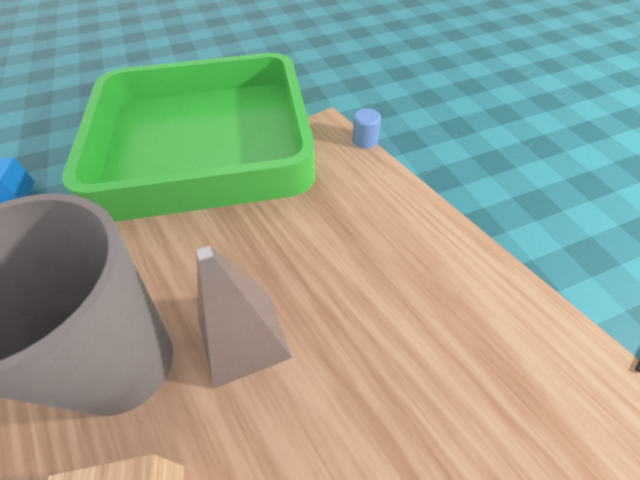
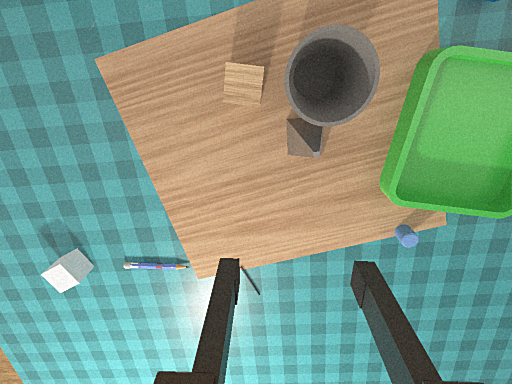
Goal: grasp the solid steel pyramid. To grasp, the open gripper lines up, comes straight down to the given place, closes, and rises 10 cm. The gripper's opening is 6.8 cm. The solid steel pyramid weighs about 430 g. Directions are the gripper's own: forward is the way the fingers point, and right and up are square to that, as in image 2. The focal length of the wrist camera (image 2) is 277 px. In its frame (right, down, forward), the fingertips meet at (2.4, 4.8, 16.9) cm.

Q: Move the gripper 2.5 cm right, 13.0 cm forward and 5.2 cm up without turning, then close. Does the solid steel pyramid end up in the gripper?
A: Yes

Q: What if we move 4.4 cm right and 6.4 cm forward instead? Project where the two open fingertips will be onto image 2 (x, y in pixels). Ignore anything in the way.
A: (300, 220) and (384, 221)

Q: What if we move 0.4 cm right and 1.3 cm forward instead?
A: (248, 257) and (353, 259)

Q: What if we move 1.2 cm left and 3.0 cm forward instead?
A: (227, 241) and (322, 243)

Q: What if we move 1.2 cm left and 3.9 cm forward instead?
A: (228, 235) and (320, 237)
